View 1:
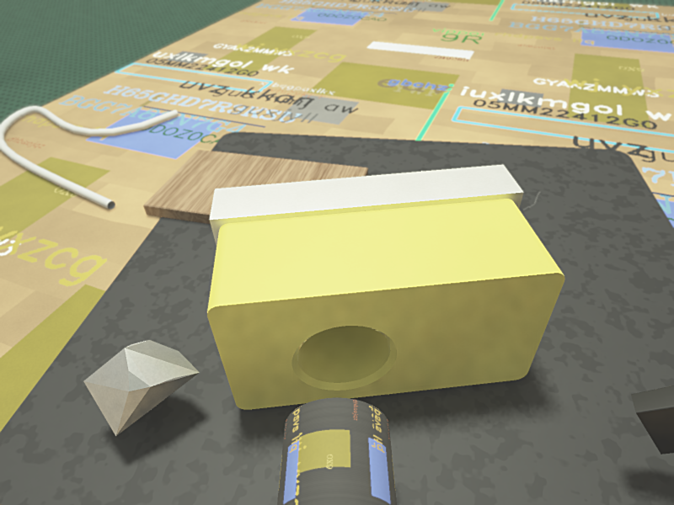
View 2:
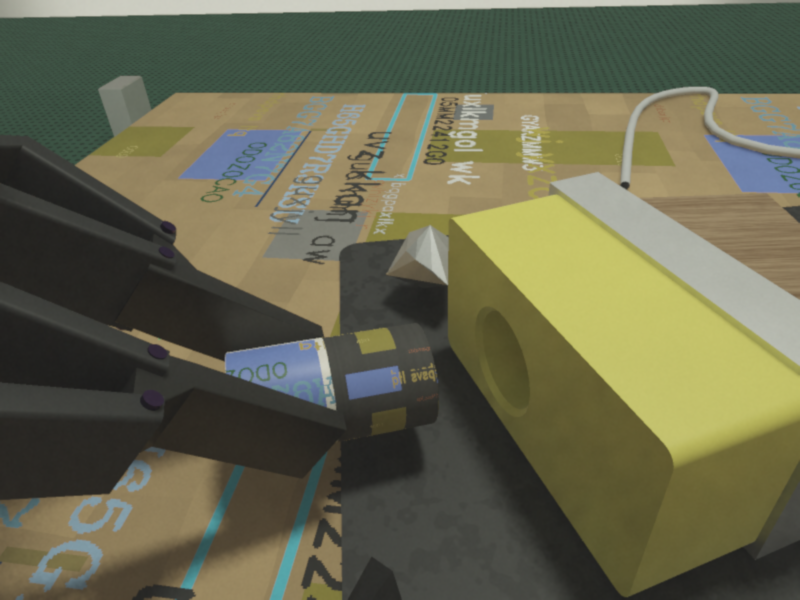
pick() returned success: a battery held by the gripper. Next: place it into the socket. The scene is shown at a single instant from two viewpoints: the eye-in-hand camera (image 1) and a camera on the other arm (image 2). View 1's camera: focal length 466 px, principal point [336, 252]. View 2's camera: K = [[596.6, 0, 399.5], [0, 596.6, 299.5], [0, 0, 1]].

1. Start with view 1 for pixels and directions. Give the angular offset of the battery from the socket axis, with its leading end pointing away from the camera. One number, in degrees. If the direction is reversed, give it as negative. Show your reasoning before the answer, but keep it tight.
Leading end at [336, 427]
20 mm back along its center line: [336, 492]
If it were straight, that would be at [344, 493]
The difference has a component of 1.6 px toward the camera
At about 1.47 px/mm, that's 1.6 / 1.47 = 1.1 mm
Its tail end leans asin(1.1 / 20) = 3° that way, so its leading end points away from the camera
Answer: 3
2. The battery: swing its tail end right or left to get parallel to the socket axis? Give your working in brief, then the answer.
Leading end at [336, 427]
20 mm back along its center line: [336, 492]
If it were straight, that would be at [344, 493]
The difference has a component of 7.0 px left
At about 3.53 px/mm, that's 7.0 / 3.53 = 2.0 mm
Its tail end leans asin(2.0 / 20) = 6° that way, so its leading end points right
Answer: Right
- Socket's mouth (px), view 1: [344, 360]
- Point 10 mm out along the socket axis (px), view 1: [348, 384]
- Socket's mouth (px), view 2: [500, 361]
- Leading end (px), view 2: [424, 372]
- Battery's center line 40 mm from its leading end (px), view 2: [302, 394]
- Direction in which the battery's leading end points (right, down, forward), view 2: [0.97, -0.14, 0.21]
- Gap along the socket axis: 24.9 mm
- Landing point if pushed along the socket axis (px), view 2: [492, 352]
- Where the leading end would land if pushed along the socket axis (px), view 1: [329, 362]
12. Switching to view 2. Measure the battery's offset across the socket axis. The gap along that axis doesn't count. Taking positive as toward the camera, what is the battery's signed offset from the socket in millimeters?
-4.1 mm
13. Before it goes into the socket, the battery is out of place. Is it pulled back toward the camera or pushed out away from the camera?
Pushed out
